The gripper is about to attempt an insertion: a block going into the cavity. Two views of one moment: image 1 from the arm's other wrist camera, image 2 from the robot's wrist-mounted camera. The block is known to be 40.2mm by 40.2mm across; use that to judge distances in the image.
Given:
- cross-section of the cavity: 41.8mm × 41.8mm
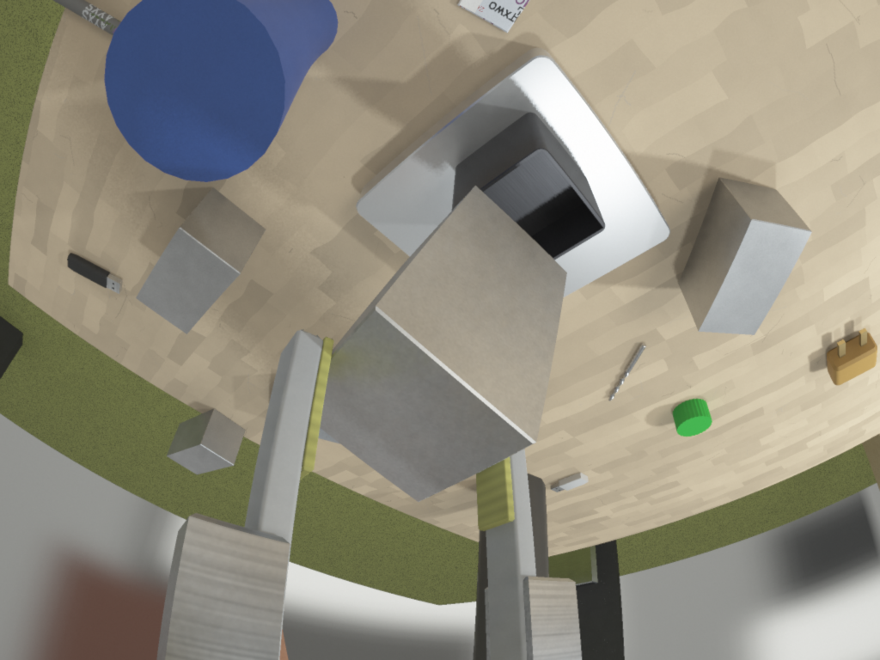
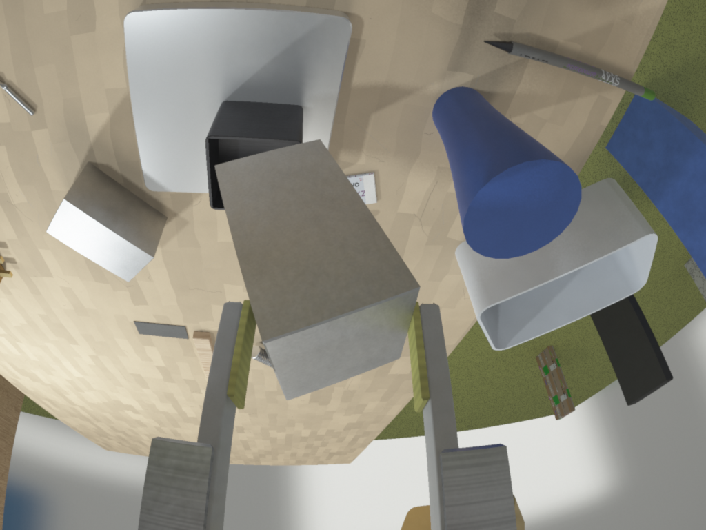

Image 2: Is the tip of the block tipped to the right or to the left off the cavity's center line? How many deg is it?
Left, 17°
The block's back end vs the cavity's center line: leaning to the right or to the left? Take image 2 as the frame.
Right
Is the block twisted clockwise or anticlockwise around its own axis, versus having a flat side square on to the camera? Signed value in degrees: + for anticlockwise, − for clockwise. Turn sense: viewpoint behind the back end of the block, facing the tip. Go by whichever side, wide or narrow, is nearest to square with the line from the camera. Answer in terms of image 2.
-11
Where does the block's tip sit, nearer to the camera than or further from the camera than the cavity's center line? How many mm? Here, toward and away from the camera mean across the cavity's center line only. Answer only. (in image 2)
Nearer, 15.5 mm
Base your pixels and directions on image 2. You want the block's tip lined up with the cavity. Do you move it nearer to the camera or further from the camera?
Further
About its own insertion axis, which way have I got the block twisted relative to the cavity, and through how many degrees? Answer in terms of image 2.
Counterclockwise, through 10 degrees.
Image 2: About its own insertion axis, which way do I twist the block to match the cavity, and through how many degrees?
Clockwise, through 10 degrees.
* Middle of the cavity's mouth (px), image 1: (530, 219)
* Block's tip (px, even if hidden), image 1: (482, 267)
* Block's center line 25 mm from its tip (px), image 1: (462, 304)
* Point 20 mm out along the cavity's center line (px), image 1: (535, 250)
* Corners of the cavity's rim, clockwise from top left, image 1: (453, 213), (542, 150), (603, 227), (519, 278)
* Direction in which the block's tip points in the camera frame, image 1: [0.31, -0.55, 0.78]
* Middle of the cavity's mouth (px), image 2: (252, 177)
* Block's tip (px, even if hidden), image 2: (274, 192)
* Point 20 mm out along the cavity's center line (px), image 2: (247, 204)
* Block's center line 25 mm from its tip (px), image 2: (292, 233)
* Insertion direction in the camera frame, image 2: [-0.09, -0.77, 0.64]
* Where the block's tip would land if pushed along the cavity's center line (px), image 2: (278, 153)
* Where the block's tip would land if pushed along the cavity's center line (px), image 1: (481, 220)
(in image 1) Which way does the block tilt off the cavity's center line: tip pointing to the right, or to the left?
Right
